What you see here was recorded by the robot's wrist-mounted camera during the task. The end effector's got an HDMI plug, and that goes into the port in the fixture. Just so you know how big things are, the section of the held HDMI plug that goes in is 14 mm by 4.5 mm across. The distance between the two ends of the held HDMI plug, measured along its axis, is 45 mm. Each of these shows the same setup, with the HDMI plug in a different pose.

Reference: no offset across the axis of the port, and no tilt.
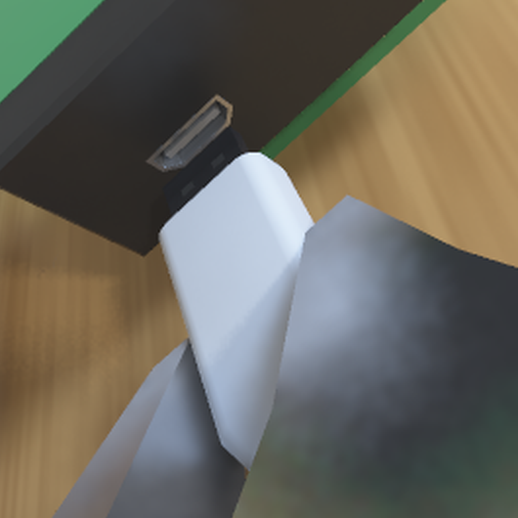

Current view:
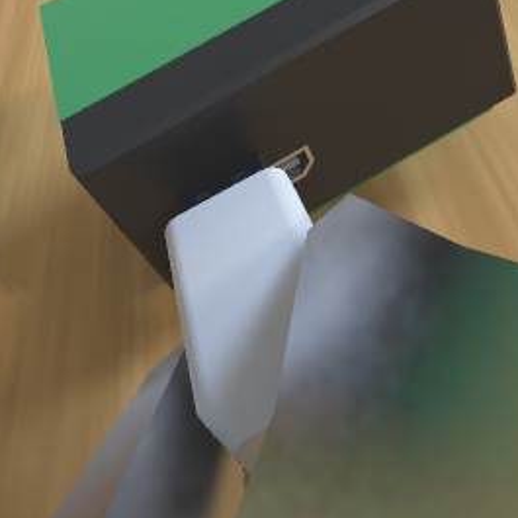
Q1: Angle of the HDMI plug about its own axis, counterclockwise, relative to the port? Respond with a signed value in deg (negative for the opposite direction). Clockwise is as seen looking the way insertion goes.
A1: 0
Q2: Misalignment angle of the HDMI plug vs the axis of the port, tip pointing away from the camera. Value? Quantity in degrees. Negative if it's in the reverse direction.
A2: +11
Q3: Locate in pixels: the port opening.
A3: (271, 180)

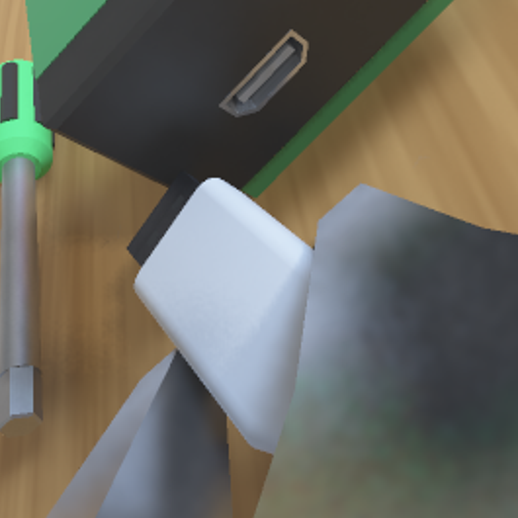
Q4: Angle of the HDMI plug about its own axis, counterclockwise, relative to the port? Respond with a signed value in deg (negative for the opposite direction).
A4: -4
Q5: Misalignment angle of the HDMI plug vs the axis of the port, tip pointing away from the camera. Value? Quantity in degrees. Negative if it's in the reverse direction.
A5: +9
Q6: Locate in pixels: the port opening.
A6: (268, 77)

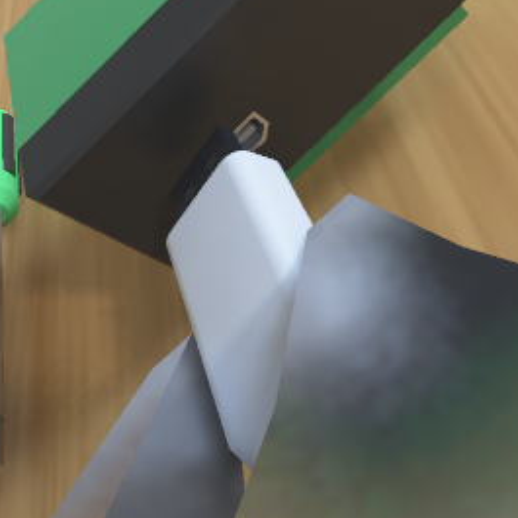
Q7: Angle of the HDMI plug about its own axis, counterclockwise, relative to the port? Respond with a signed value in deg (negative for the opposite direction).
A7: +14
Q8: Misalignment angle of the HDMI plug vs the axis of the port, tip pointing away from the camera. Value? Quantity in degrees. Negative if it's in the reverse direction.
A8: -1
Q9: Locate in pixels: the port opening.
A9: (231, 153)

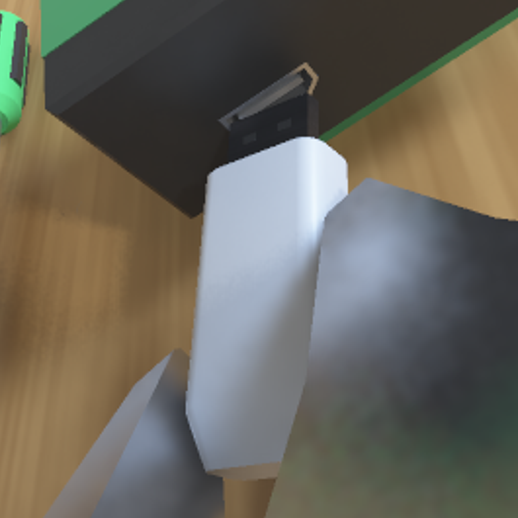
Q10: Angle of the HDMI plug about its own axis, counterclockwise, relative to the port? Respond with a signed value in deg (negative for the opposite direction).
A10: +7
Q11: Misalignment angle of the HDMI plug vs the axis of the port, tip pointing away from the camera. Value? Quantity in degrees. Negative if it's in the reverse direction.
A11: -8
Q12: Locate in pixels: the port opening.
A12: (272, 102)
